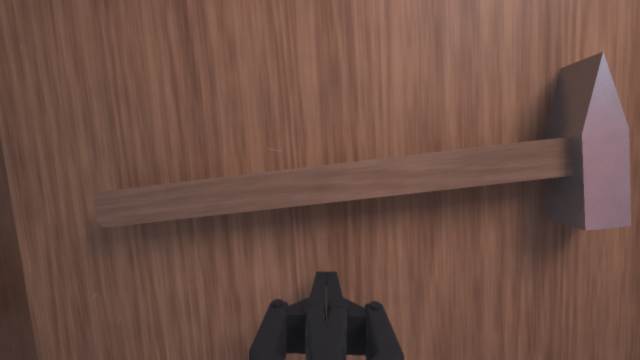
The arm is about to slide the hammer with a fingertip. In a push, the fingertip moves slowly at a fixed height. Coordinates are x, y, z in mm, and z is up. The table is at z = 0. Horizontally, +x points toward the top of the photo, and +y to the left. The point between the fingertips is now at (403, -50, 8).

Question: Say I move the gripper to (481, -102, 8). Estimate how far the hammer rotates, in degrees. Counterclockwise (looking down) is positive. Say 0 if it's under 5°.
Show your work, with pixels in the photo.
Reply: The push goes from (326, 285) to (424, 146).
In the photo, it goes mostly up.
The center of mass is at (539, 163).
The push's line passes left of the center of mass.
Pushing up, left of the center of mass, turns it clockwise.
Answer: -22
